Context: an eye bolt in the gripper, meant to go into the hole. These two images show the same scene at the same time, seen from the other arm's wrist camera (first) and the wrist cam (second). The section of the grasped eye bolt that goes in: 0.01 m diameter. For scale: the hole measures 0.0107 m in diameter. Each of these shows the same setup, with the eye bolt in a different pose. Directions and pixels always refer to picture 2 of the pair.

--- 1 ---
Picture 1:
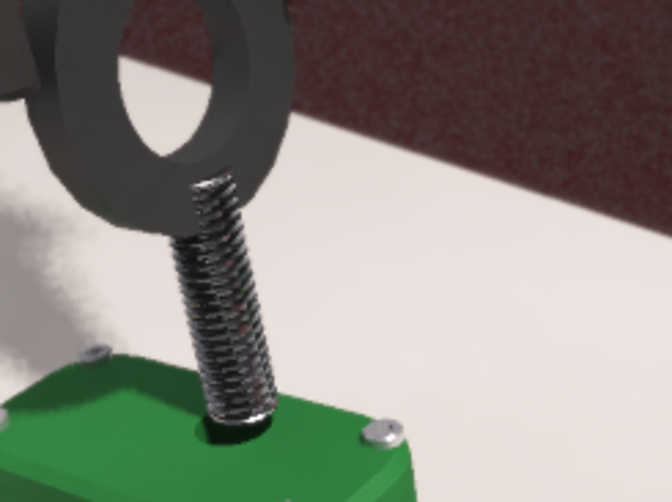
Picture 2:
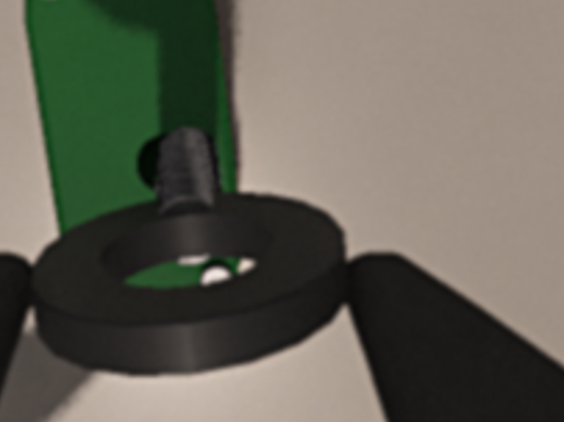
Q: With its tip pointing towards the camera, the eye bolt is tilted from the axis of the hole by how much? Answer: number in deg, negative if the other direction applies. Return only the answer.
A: 0
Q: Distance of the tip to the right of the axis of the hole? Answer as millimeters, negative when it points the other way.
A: 3.5
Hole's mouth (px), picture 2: x=167, y=164
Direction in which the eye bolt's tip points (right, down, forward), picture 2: [0.00, -0.19, 0.98]

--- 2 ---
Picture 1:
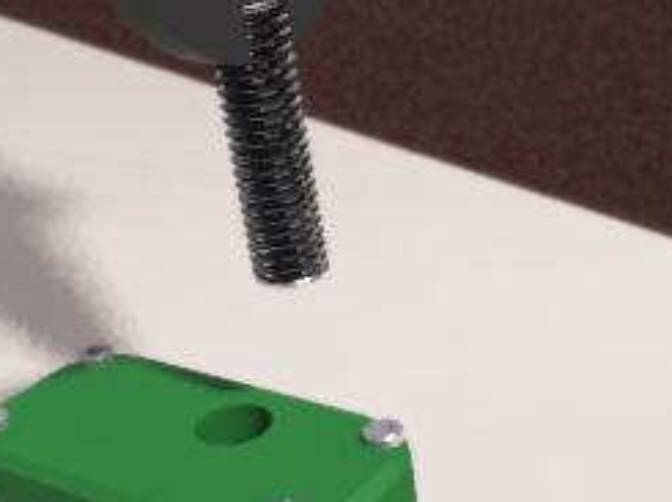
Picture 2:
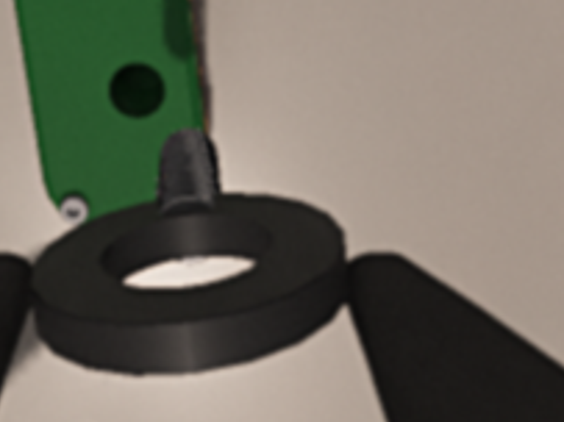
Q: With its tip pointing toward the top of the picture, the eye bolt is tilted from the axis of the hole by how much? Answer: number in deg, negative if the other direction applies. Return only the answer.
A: 0
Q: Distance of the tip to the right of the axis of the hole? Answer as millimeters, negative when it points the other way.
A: 9.6
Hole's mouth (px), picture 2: x=136, y=90
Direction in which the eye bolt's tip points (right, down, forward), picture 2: [0.00, -0.19, 0.98]

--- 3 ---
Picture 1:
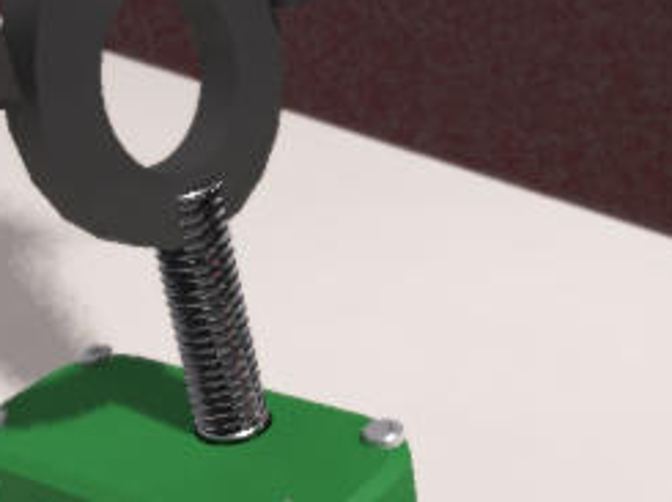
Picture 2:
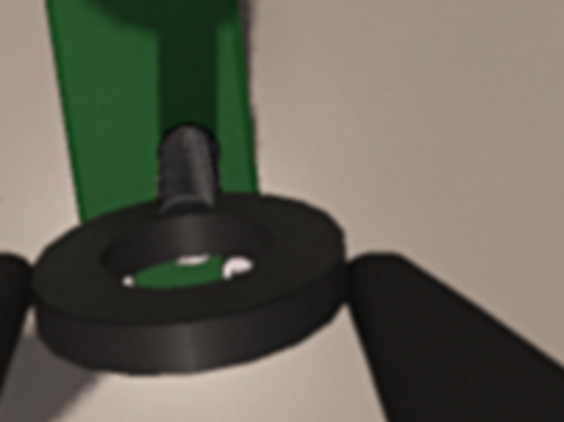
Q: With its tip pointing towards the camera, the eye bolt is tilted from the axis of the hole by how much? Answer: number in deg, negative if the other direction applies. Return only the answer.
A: 0
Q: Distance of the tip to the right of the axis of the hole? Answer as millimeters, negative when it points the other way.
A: 0.0
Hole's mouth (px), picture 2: x=189, y=153
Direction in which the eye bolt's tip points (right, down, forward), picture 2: [0.00, -0.19, 0.98]
